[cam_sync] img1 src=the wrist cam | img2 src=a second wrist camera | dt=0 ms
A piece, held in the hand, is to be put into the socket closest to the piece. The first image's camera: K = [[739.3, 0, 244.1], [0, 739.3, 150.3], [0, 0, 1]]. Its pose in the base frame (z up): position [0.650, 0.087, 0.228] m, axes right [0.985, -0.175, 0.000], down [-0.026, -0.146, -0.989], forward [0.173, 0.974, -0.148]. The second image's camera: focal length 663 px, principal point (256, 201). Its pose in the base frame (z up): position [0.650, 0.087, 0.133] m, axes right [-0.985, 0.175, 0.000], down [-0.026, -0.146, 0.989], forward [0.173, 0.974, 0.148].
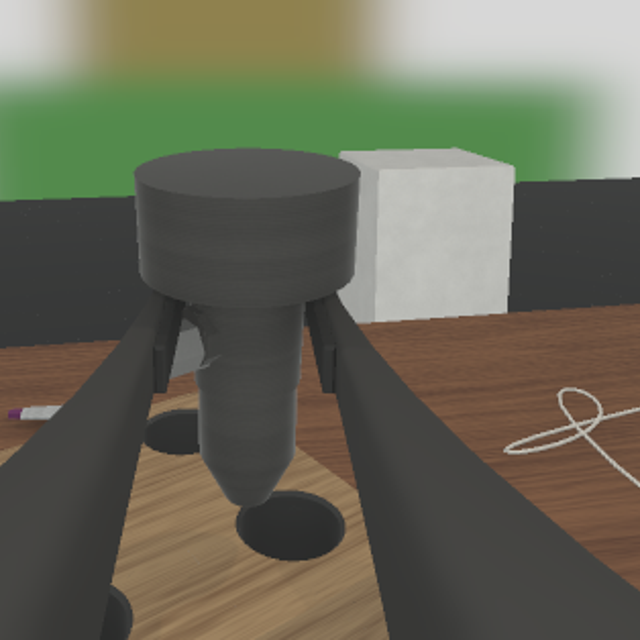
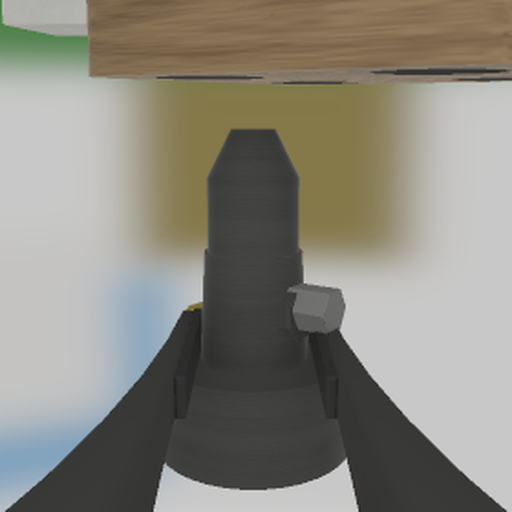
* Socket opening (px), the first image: (290, 522)
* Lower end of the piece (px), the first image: (247, 491)
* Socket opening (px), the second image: (210, 77)
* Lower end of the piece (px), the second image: (253, 128)
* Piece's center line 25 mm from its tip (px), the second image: (253, 250)
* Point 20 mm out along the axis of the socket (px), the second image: (211, 173)
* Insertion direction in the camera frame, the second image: [0.00, -0.99, -0.15]
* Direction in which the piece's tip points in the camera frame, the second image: [0.00, -0.99, -0.10]
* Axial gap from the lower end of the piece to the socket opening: 10.3 mm
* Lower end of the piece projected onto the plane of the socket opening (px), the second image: (253, 76)
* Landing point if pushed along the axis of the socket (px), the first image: (247, 539)
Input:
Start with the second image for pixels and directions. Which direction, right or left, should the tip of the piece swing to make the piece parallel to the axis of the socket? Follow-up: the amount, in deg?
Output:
0°
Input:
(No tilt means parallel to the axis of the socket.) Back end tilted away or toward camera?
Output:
toward
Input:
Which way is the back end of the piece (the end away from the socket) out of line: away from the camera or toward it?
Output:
Toward it
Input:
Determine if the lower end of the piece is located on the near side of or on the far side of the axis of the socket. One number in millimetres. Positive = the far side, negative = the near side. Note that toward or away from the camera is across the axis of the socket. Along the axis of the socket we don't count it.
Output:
-5.4
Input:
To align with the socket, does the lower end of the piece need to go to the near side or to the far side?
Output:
Far side
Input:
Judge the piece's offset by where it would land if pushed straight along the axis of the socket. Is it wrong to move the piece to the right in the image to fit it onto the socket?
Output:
Yes
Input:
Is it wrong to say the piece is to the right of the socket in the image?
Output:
No
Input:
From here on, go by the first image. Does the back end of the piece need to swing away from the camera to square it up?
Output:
Yes
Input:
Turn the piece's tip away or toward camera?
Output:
toward
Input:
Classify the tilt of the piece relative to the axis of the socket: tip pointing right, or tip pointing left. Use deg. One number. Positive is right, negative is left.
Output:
0
